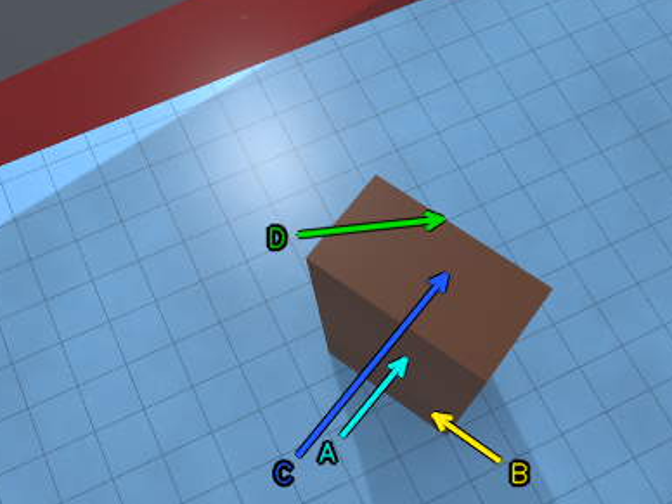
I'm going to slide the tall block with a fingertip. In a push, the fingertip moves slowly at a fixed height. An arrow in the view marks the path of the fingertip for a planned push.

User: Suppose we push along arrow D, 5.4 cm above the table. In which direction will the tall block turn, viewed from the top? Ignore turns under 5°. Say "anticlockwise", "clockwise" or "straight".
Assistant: clockwise
